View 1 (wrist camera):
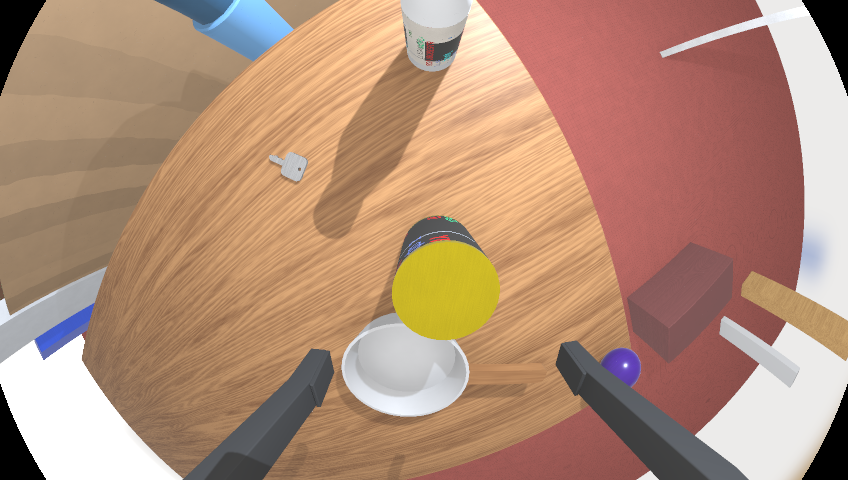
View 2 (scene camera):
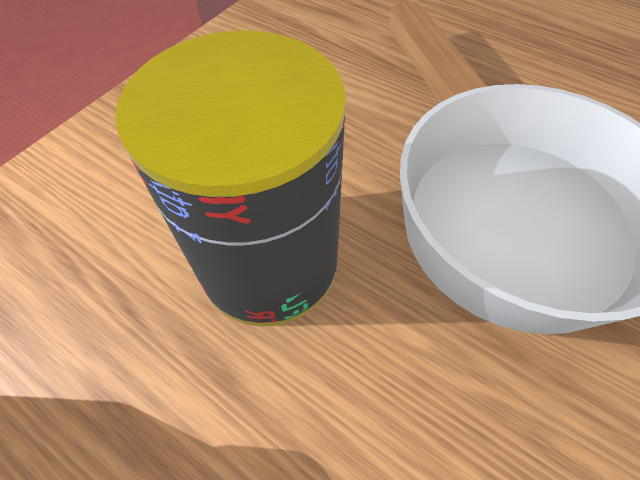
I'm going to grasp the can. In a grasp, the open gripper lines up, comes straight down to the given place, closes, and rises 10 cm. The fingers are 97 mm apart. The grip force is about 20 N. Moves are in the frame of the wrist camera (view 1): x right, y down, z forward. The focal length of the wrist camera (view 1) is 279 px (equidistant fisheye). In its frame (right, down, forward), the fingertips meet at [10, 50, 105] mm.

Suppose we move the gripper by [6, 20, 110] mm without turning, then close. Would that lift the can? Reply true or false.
false
